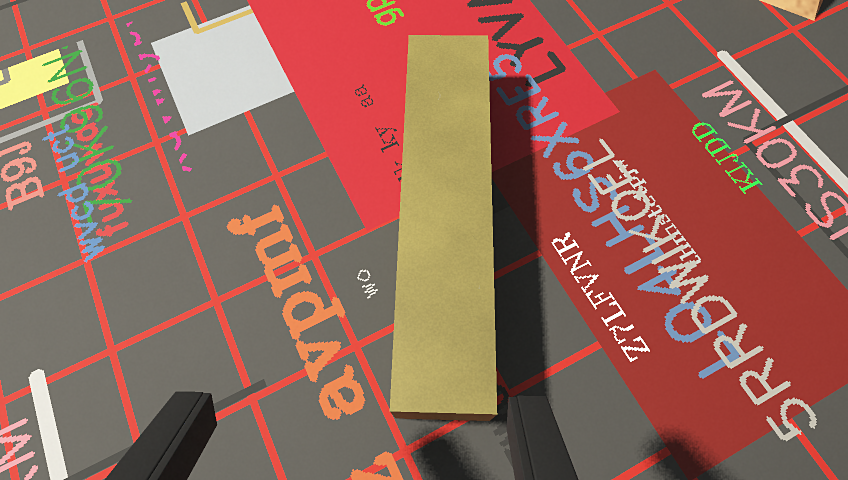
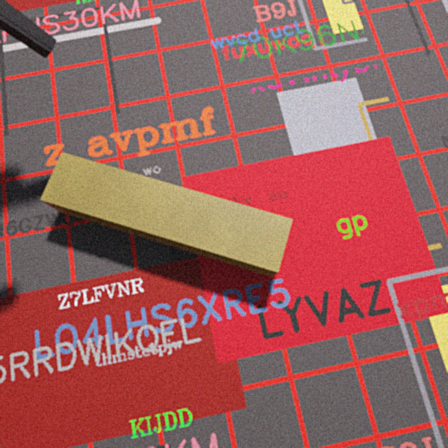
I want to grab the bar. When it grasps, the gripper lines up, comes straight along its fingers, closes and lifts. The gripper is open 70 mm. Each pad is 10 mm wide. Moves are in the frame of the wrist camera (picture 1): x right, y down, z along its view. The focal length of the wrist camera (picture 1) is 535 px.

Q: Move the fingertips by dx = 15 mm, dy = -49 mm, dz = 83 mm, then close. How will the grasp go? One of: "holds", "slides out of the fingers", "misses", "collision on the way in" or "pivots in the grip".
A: holds

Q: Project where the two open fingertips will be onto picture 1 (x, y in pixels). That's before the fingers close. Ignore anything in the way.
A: (334, 218) and (512, 219)

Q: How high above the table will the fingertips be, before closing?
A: 13 mm
